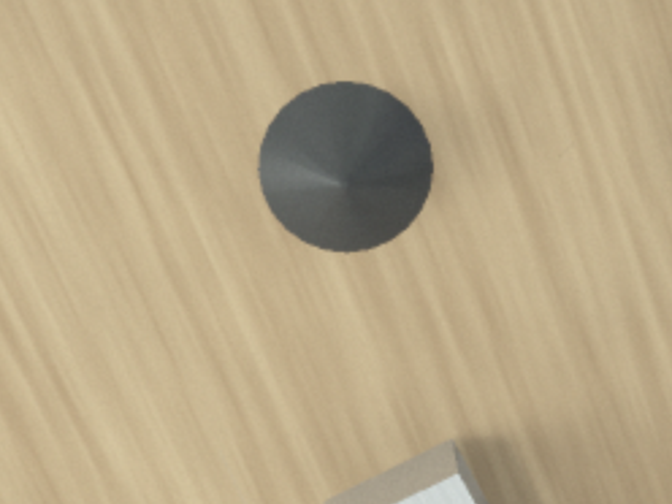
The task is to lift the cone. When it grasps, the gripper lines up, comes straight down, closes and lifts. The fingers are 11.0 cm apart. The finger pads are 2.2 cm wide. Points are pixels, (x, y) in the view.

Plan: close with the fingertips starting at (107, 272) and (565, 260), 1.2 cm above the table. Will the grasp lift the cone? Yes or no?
No
